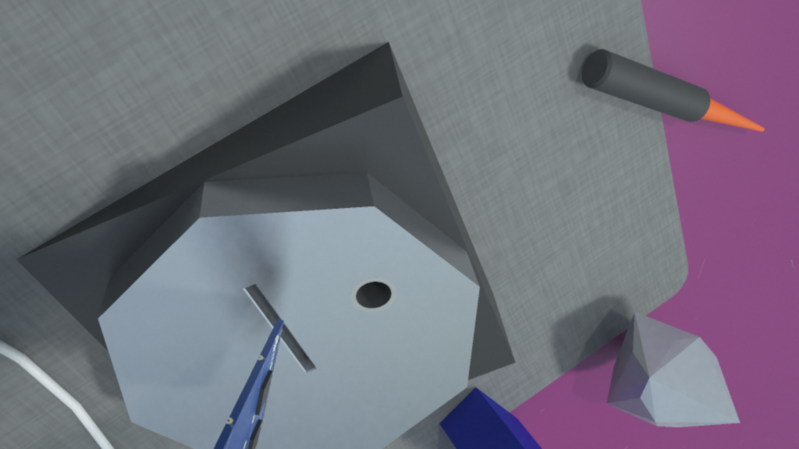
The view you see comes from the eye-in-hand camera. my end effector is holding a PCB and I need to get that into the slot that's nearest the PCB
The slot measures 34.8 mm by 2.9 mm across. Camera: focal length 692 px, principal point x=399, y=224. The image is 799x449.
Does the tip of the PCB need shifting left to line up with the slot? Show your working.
Tip at x=268, y=377, slot at x=282, y=330
Gap along the axis ≈ 12.7 mm
Pushed straight in, it lands at x=268, y=340
Its miss has a component of 13.5 px left
Scale that way ≈ 3.86 px/mm
Offset = 13.5 / 3.86 = 3.5 mm
=> no

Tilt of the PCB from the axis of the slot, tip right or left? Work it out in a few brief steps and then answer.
Tip at x=268, y=377
20 mm back along its center line: x=247, y=425
If it were straight, that would be at x=269, y=444
The difference has a component of 21.2 px left
At about 4.55 px/mm, that's 21.2 / 4.55 = 4.7 mm
Its back end leans asin(4.7 / 20) = 14° that way, so its tip points right
=> right

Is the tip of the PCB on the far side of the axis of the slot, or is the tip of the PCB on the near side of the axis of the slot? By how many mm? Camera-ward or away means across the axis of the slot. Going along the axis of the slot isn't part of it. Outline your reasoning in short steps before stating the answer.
Tip at x=268, y=377, slot at x=282, y=330
Gap along the axis ≈ 12.7 mm
Pushed straight in, it lands at x=268, y=340
Its miss has a component of 9.0 px to the far side
Scale that way ≈ 2.71 px/mm
Offset = 9.0 / 2.71 = 3.3 mm
=> far side, 3.3 mm

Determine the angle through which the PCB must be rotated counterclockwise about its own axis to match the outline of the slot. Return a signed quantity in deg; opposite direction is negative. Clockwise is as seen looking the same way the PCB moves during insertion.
+36

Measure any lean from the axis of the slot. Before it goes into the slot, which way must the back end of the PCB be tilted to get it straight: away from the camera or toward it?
The back end must be tilted 16° away from the camera.

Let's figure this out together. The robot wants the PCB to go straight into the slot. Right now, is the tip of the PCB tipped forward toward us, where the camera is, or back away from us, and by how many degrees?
Back away from us, 16 degrees.

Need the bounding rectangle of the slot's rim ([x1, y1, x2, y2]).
[244, 284, 315, 372]

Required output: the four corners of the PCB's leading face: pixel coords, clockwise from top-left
x=277, y=318, x=284, y=320, x=260, y=432, x=254, y=430

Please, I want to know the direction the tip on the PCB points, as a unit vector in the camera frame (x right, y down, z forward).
[0.06, -0.33, 0.94]
